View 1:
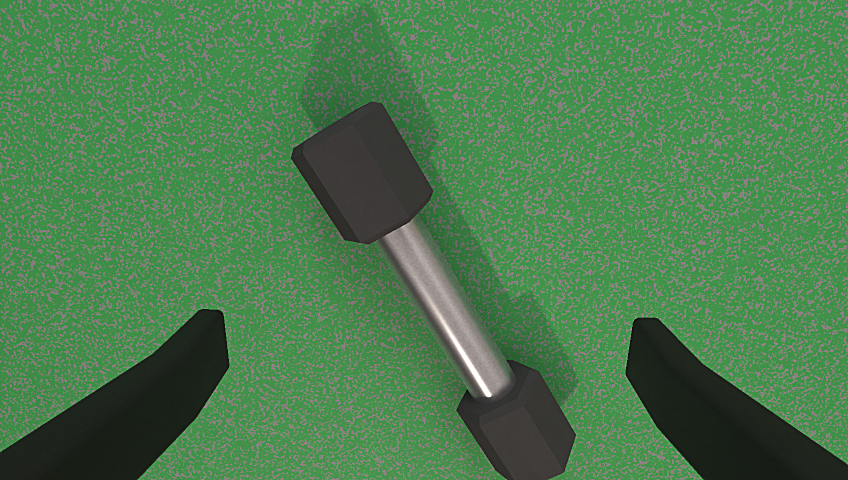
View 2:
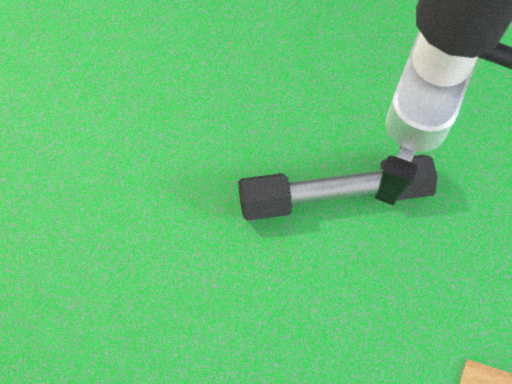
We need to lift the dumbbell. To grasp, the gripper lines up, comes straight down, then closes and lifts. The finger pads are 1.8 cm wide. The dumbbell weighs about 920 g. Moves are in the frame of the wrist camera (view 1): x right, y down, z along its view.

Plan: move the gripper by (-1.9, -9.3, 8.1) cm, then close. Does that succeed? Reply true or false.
false

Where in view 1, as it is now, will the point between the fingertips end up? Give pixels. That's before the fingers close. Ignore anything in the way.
(377, 71)
